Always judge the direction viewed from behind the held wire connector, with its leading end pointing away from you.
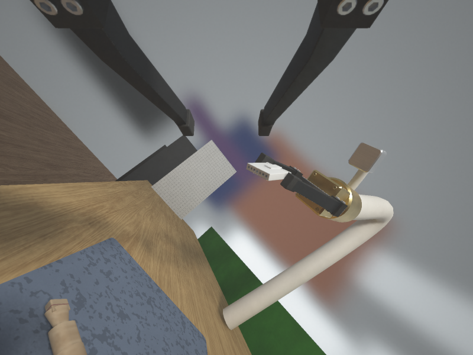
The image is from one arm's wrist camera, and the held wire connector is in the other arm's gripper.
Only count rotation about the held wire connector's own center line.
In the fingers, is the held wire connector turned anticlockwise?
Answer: no
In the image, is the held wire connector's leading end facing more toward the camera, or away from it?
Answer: toward
